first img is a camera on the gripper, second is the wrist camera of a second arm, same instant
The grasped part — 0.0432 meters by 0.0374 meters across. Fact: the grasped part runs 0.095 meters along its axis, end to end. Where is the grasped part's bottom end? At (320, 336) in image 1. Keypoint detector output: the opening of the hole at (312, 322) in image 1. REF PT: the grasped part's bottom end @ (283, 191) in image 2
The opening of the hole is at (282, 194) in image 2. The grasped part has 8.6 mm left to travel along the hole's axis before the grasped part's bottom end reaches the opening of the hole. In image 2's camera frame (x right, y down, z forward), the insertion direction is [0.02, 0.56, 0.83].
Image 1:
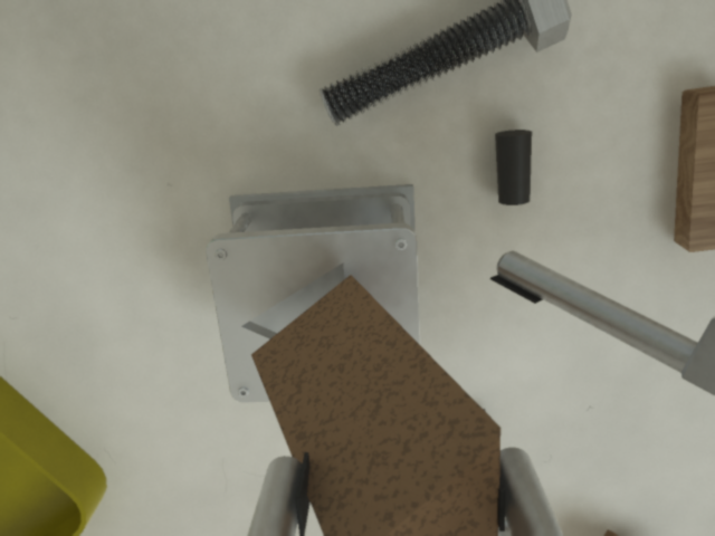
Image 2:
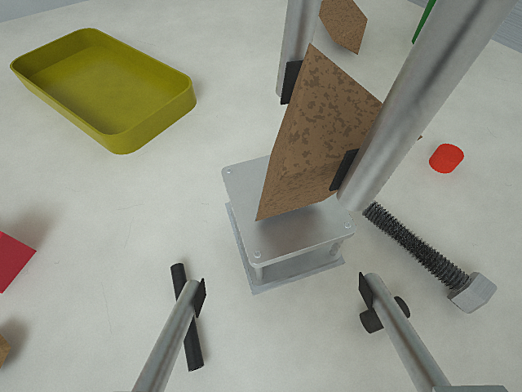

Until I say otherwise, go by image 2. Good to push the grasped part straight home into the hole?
No. Tilt the grasped part's tail end 8° to the left and 20° away from the viewer, pivoting on its tip. Move the grasped part 4 mm away from the viewer. Then push it straight in.
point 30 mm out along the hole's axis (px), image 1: (303, 365)
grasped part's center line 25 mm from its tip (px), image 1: (343, 371)
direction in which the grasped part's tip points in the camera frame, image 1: [-0.34, -0.33, 0.88]
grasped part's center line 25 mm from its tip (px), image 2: (291, 180)
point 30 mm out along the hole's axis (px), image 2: (284, 164)
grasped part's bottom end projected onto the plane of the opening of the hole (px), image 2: (282, 199)
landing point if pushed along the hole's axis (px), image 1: (322, 325)
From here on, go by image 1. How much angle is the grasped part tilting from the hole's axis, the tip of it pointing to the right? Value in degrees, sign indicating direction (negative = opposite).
-21
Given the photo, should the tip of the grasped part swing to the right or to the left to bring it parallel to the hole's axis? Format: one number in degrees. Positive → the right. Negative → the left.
21
